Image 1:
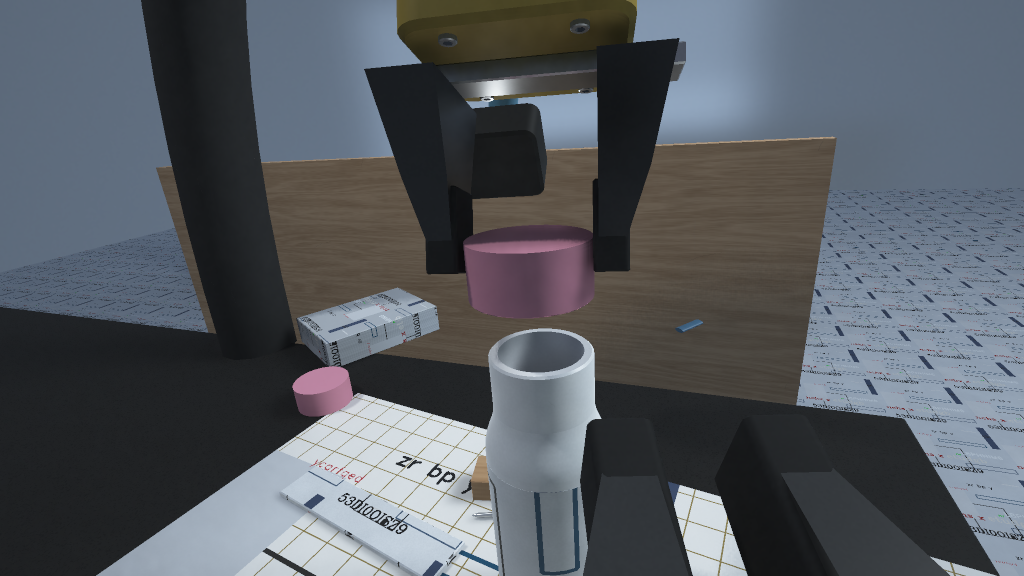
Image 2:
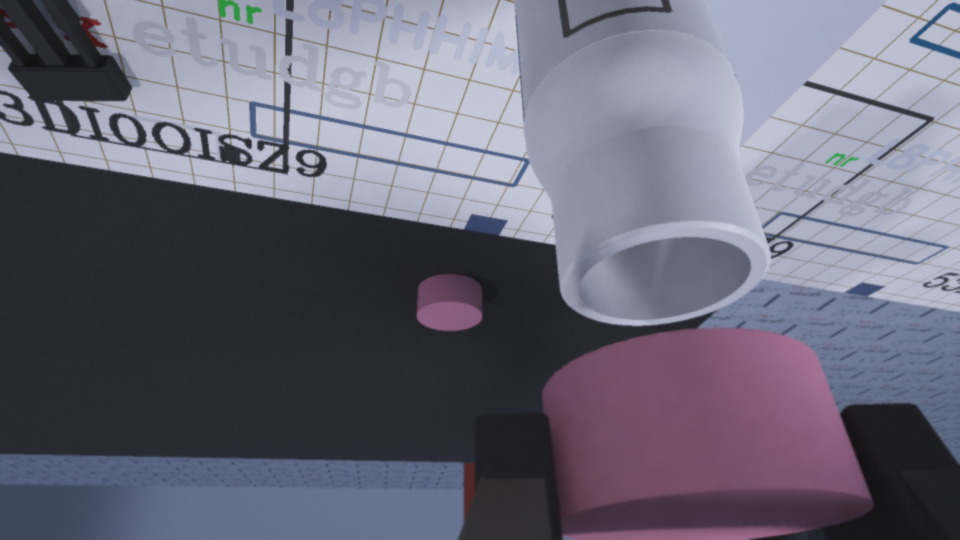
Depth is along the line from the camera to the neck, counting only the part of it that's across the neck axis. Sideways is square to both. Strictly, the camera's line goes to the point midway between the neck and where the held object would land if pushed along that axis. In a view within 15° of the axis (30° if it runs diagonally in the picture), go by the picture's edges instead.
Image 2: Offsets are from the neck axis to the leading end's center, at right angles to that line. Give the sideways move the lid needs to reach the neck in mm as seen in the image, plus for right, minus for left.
+1.6 mm
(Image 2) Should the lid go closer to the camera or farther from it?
Farther
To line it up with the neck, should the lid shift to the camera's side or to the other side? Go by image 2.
the other side
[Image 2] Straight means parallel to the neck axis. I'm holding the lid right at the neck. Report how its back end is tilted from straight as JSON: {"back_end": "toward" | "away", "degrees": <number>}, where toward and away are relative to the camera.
{"back_end": "toward", "degrees": 2}
